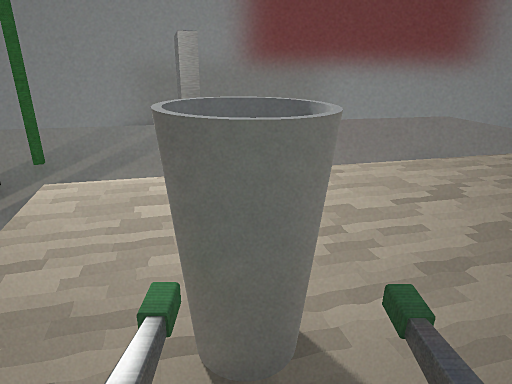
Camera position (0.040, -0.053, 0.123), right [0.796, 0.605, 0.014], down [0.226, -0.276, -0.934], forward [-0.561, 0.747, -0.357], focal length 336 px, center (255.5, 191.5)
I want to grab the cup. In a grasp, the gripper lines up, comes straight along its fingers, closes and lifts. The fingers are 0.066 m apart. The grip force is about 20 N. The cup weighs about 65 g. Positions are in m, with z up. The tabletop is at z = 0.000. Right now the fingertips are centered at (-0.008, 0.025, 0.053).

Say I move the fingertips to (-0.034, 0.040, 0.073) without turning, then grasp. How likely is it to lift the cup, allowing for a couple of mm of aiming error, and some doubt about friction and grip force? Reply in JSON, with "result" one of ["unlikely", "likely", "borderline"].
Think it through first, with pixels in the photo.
Open fingertips: (163, 203) and (334, 205)
Their height above the table: 0.073 m
Way in: clear.
The fingers overlap it by 0.024 m from their tips.
Width at the pads: 0.058 m
Once gripped, the pads press on it about 10° from head-on.
Weight: about 65 g
Center of mass: (246, 240)
The pads can hold that.
Answer: {"result": "likely"}

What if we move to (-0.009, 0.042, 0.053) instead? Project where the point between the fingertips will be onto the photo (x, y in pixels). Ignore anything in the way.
(305, 268)

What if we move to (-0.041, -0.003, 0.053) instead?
(149, 295)

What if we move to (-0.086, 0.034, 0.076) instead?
(149, 173)

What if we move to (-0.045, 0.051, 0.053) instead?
(244, 231)
